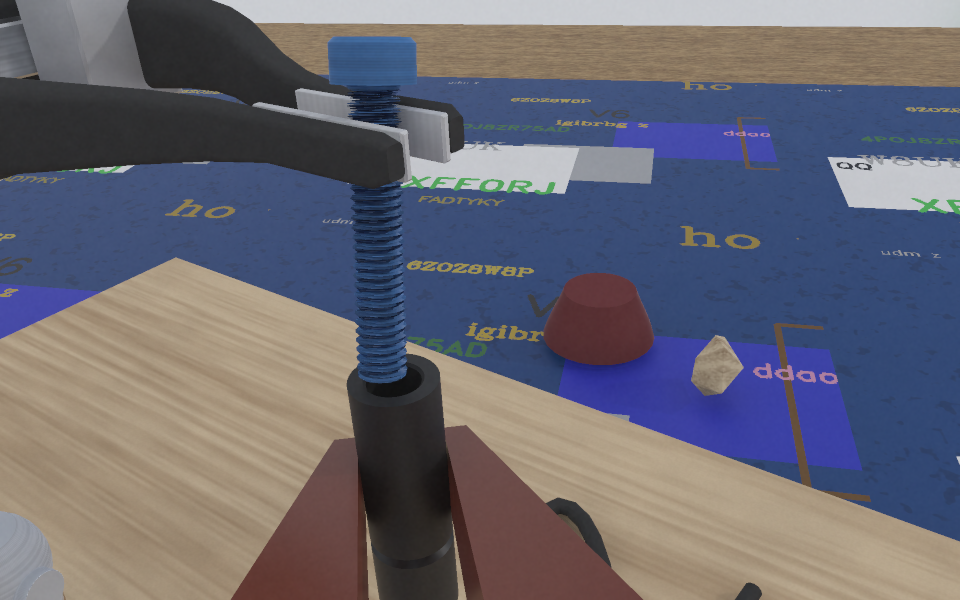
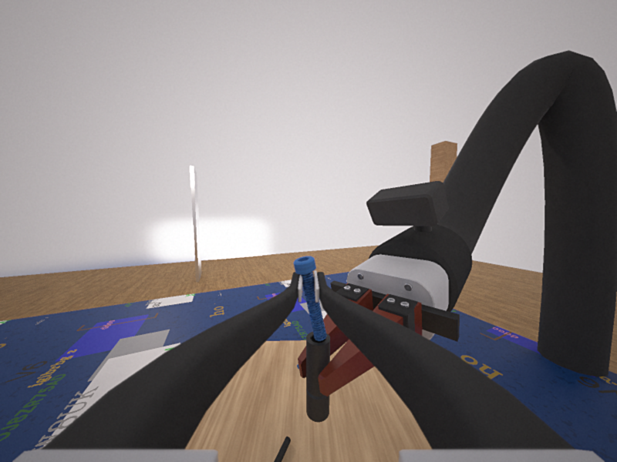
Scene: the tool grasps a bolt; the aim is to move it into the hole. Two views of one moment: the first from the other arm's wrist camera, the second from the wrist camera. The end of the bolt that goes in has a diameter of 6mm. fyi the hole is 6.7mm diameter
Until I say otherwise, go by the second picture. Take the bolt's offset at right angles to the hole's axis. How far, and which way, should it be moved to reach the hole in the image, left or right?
1.1 mm left

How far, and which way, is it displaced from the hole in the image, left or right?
1.1 mm right

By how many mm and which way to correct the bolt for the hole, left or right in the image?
1.1 mm left

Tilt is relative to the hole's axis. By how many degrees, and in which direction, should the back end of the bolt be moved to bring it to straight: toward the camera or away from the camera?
6°, away from the camera

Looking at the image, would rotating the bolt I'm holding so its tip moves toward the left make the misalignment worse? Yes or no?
No

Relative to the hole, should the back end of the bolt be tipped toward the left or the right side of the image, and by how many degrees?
Toward the right side, 11 degrees

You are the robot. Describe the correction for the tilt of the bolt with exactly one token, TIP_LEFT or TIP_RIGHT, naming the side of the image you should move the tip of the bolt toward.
TIP_LEFT
